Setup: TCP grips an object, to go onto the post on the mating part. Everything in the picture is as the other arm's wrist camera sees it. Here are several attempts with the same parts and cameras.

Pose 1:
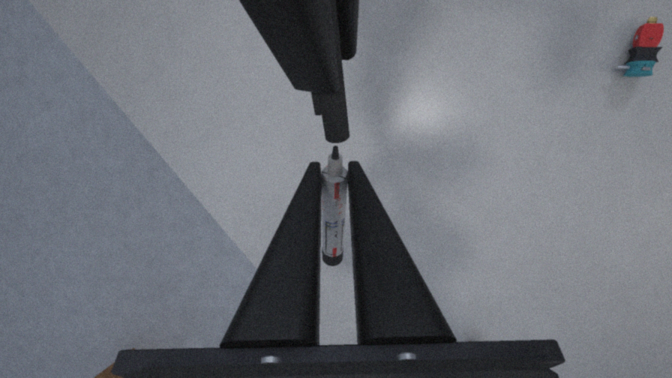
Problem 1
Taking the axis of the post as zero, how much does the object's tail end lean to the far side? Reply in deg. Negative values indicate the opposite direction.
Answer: 5.6
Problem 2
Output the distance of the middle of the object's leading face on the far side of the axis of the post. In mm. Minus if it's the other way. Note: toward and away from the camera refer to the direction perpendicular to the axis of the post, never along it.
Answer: -2.0
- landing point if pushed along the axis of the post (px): (337, 150)
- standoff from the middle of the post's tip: 6.2 mm

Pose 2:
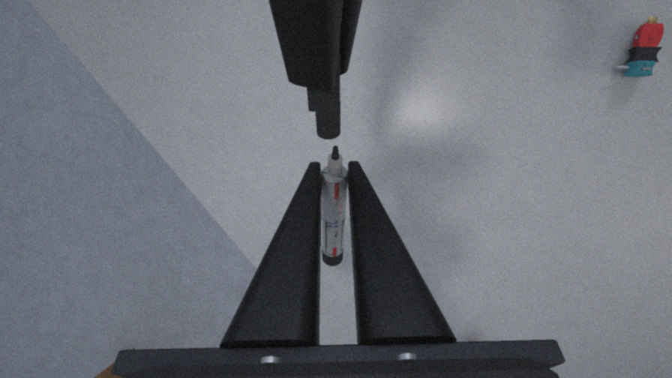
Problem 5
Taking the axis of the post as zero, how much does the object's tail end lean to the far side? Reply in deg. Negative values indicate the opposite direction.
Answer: -0.5
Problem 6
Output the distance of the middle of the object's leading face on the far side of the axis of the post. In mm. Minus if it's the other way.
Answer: 2.8
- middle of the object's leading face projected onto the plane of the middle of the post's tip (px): (328, 142)
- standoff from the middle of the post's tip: 4.8 mm

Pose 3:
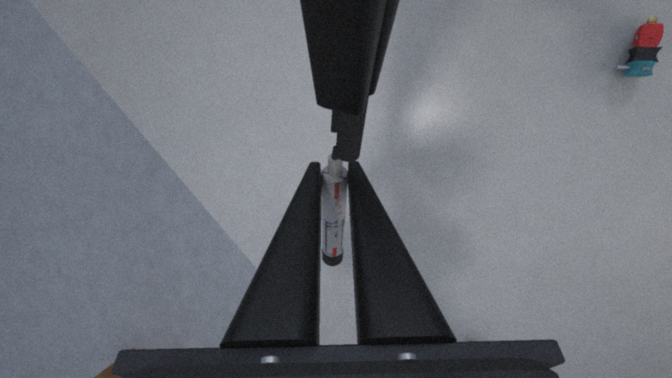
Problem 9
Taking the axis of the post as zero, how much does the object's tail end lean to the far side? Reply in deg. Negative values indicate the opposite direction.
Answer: -0.3
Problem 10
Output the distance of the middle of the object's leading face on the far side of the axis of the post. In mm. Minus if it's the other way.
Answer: -6.0
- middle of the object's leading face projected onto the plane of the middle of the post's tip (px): (347, 157)
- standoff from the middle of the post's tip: 1.3 mm

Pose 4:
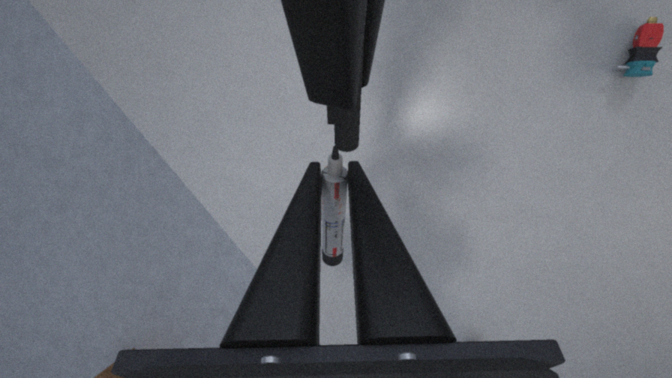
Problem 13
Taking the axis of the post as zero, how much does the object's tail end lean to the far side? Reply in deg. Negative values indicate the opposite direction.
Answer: -5.6
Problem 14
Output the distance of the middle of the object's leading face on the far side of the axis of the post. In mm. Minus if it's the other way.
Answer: -2.0
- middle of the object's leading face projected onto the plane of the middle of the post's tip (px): (346, 150)
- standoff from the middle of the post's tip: 3.1 mm

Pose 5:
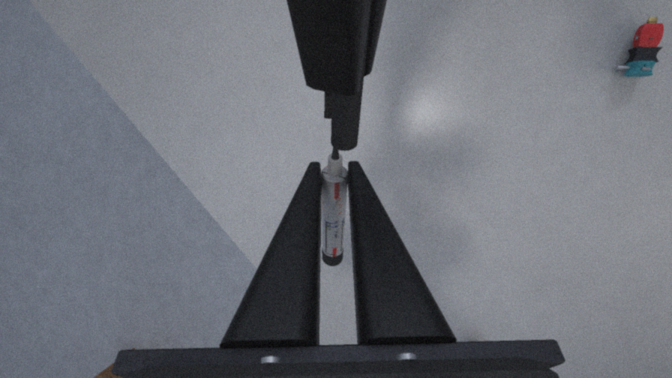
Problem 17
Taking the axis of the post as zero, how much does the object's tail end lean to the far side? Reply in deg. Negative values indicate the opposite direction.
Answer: 0.1
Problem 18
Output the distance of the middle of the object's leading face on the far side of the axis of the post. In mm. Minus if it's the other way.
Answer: -11.1
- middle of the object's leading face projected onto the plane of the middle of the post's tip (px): (342, 165)
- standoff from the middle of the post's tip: 10.2 mm

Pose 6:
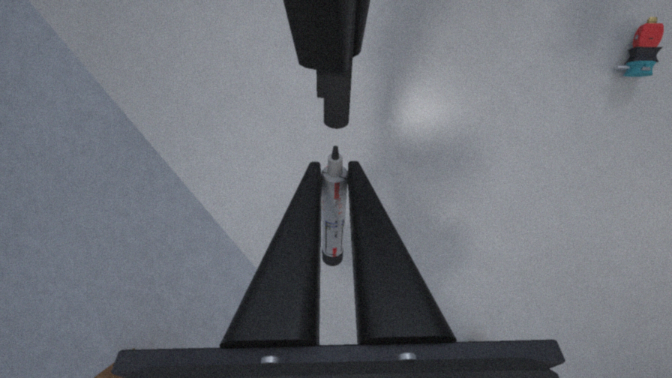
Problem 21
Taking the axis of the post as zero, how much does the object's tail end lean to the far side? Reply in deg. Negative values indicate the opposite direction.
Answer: 0.0
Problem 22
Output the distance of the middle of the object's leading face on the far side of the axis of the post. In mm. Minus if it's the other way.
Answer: 0.0
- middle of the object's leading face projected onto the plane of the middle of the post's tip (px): (335, 147)
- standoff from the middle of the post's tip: 11.7 mm

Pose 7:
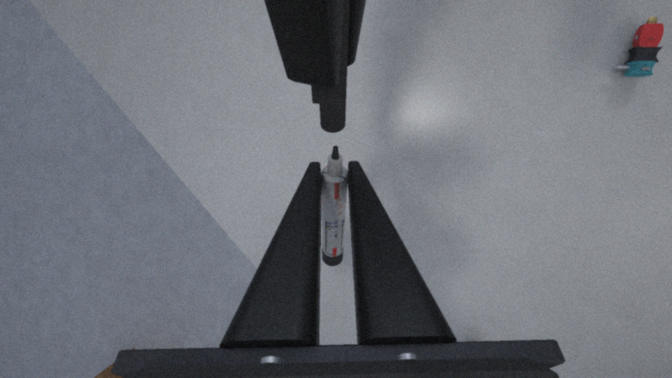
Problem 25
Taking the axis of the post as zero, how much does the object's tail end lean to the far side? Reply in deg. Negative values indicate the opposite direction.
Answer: -9.5
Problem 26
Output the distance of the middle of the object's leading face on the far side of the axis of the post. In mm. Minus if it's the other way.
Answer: -0.3
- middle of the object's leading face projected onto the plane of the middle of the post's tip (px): (332, 147)
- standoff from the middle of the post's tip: 10.8 mm

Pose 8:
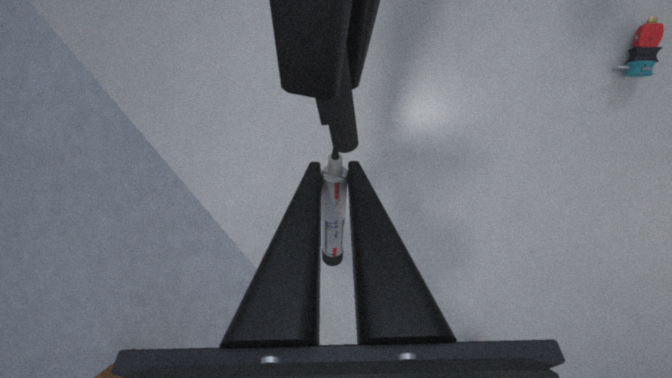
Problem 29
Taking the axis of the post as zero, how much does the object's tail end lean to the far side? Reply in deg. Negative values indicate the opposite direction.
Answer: -4.1
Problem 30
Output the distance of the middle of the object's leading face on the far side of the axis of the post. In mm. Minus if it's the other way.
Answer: -8.9
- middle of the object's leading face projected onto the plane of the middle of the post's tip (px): (344, 161)
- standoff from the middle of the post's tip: 8.0 mm
